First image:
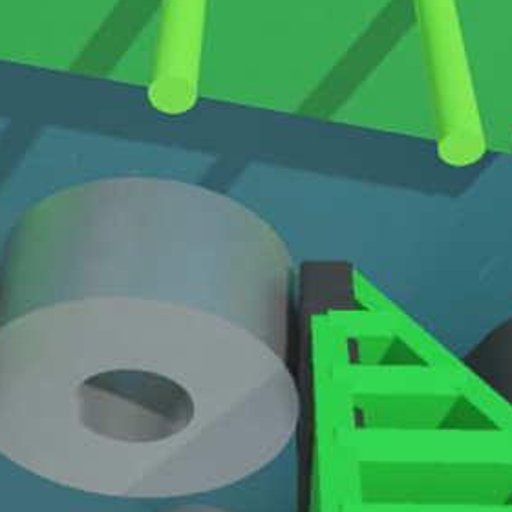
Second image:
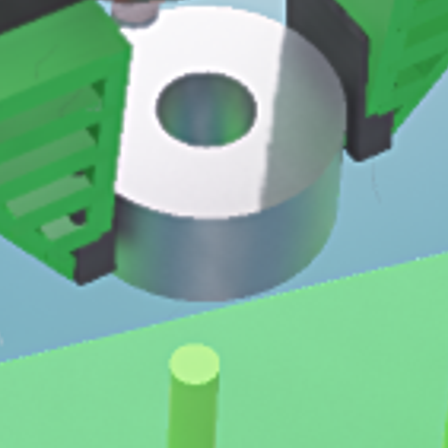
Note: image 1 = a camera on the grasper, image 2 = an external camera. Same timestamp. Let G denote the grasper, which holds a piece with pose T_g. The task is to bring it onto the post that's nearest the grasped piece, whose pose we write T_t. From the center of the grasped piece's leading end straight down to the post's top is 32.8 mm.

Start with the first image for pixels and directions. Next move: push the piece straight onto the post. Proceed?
Yes. It's lined up and straight, so guide it straight on.
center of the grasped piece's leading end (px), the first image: (148, 284)
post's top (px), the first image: (172, 94)
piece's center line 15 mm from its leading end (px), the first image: (133, 402)
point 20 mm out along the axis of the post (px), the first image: (158, 201)
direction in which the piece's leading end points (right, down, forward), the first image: [0.01, -0.64, 0.77]
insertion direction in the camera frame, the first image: [0.01, -0.64, 0.77]
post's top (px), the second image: (194, 363)
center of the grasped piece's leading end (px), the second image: (202, 196)
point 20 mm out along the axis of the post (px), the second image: (199, 264)
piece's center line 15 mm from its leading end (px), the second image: (206, 112)
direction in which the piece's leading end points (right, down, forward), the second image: [-0.01, 0.62, 0.78]
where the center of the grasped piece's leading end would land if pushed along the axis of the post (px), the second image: (194, 363)
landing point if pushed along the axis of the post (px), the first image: (172, 94)
